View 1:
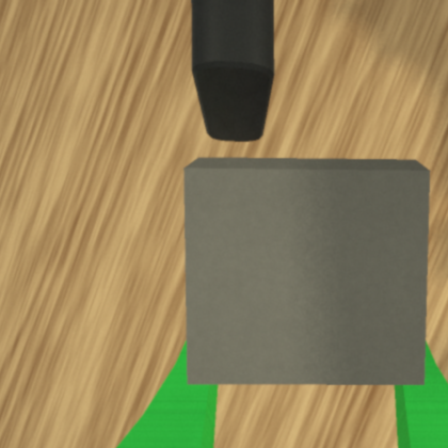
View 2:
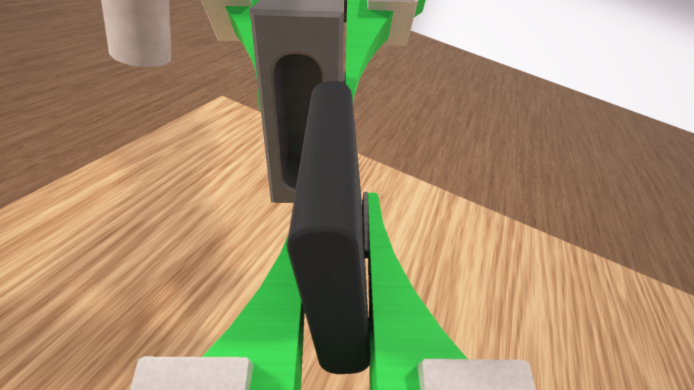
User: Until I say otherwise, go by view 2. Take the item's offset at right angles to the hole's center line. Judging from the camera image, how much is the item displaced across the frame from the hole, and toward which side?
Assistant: 12 mm toward the right
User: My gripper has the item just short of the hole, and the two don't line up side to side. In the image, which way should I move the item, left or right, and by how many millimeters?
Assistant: Left, 12 mm
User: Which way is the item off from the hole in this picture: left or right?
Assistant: right
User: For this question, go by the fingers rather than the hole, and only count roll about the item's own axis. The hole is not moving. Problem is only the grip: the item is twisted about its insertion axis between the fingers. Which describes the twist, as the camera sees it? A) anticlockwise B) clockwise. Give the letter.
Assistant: A
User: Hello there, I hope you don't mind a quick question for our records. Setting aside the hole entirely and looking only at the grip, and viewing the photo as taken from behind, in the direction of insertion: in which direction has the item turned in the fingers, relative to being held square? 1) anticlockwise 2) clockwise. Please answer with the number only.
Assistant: 1
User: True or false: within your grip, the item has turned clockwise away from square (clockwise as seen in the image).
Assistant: False
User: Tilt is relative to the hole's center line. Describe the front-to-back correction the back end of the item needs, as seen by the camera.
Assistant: Leaning toward the camera
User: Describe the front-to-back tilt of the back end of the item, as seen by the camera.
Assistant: Leaning away from the camera
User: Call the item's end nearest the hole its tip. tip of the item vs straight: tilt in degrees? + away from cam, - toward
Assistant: -3°
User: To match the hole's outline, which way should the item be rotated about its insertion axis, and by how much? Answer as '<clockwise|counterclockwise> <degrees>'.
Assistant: clockwise 7
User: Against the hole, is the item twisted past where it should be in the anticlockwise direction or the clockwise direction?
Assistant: anticlockwise
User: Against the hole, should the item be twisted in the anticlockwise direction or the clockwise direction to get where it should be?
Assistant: clockwise
